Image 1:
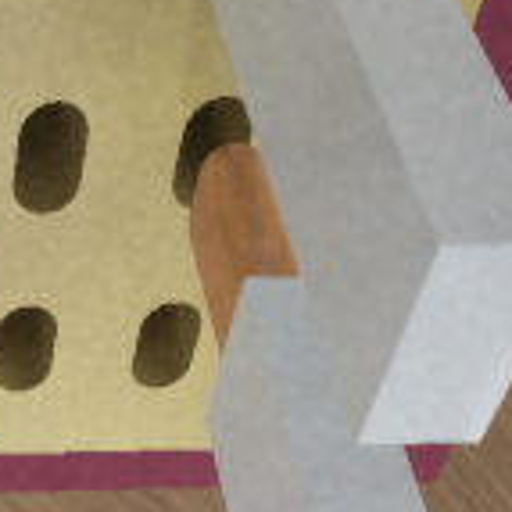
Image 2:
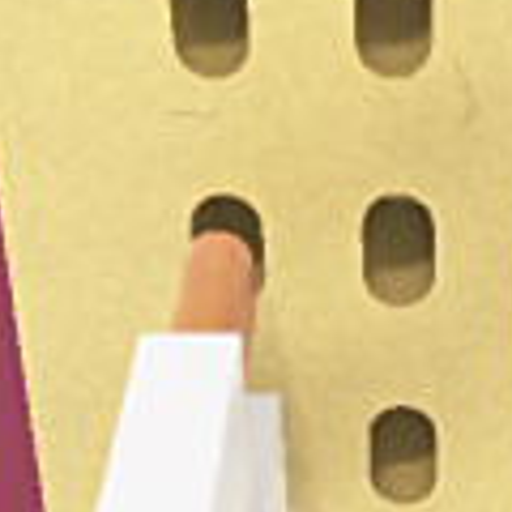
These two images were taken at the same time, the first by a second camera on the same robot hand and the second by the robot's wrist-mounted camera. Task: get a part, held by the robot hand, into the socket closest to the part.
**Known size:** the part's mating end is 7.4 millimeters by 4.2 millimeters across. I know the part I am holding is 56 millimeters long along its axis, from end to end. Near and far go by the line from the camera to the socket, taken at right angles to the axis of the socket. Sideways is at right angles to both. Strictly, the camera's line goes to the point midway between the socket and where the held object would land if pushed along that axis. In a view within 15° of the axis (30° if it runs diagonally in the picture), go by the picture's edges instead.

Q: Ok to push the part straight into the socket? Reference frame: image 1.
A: Yes. It's lined up and straight, so push it straight in.
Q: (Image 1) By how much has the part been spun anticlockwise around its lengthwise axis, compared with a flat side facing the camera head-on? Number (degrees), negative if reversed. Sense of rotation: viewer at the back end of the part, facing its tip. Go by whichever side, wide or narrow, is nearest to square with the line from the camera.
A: -27
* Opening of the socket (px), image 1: (212, 155)
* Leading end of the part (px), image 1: (224, 194)
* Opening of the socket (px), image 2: (227, 251)
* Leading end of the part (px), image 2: (221, 283)
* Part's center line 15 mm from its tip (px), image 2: (198, 403)
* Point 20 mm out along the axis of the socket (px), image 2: (198, 407)
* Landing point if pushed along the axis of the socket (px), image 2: (227, 251)
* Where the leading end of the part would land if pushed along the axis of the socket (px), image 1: (212, 155)
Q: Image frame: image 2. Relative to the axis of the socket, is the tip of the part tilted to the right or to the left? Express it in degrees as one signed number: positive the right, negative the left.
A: 0
